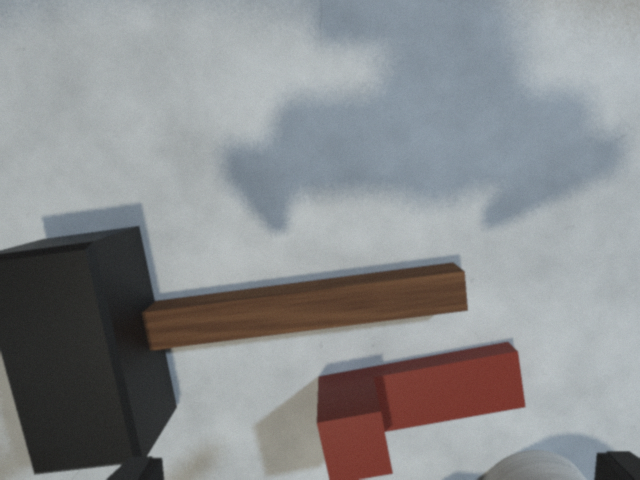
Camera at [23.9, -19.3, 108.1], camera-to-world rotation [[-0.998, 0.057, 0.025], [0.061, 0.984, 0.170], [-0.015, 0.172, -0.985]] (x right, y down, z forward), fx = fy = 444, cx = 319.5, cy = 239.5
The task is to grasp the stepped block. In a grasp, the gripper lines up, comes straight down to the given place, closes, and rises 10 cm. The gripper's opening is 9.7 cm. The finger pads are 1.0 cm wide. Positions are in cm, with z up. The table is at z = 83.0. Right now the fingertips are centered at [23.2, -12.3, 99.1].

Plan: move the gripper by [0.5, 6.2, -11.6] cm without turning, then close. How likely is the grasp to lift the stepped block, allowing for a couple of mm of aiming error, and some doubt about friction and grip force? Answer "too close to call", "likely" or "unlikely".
likely
